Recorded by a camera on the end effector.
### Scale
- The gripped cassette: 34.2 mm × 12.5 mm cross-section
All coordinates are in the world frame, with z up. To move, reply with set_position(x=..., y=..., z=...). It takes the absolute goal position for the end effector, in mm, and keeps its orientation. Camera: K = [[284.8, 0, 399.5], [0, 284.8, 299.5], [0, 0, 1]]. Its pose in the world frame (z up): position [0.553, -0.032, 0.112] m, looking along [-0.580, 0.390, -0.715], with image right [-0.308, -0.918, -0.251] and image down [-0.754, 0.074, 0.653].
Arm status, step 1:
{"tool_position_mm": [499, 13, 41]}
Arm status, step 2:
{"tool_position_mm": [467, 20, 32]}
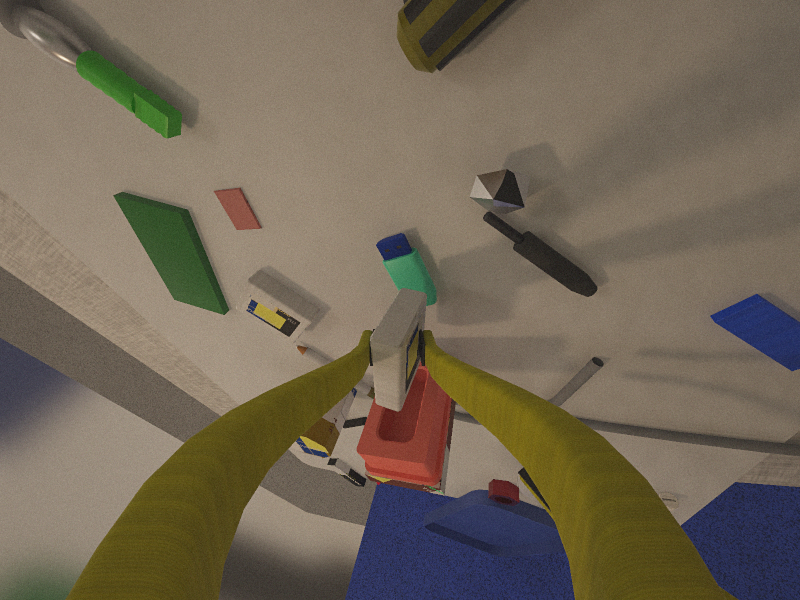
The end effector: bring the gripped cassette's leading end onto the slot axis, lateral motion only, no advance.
set_position(x=467, y=21, z=36)
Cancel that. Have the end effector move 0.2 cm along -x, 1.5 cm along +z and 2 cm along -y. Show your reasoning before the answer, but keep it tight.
Now at [467, 20, 32]
Move by [-2, -20, 15]
x: 467 - 2 = 465
y: 20 - 20 = 0
z: 32 + 15 = 47
Final answer: set_position(x=465, y=0, z=47)
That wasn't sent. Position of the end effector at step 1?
[499, 13, 41]
